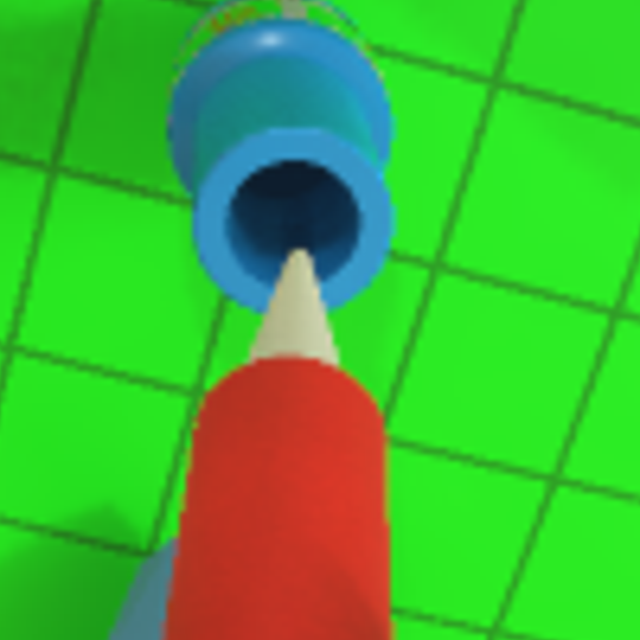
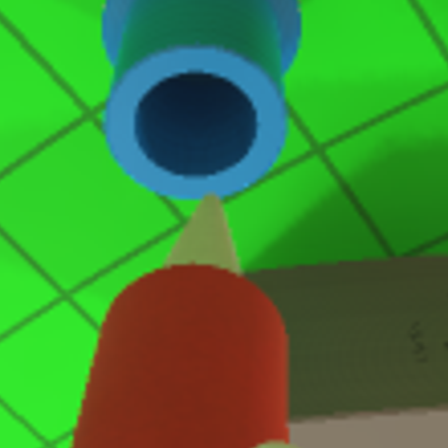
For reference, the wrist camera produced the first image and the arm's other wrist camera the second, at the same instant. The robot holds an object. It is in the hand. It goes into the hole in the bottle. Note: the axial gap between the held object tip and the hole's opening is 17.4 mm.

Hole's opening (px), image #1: [293, 225]
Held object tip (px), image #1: [298, 260]
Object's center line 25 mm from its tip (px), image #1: [291, 394]
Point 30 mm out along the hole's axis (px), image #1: [307, 334]
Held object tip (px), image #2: [210, 202]
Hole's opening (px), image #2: [195, 125]
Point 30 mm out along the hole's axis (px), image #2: [188, 251]
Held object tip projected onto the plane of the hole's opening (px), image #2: [212, 135]
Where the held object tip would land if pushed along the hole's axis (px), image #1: [291, 203]
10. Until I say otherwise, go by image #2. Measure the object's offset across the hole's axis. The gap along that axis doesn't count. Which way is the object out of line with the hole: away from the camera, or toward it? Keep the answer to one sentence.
It is out of line away from the camera.
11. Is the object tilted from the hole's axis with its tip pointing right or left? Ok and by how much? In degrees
2° right
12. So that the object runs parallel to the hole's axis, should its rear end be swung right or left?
Right
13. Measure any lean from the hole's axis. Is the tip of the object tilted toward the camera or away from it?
away
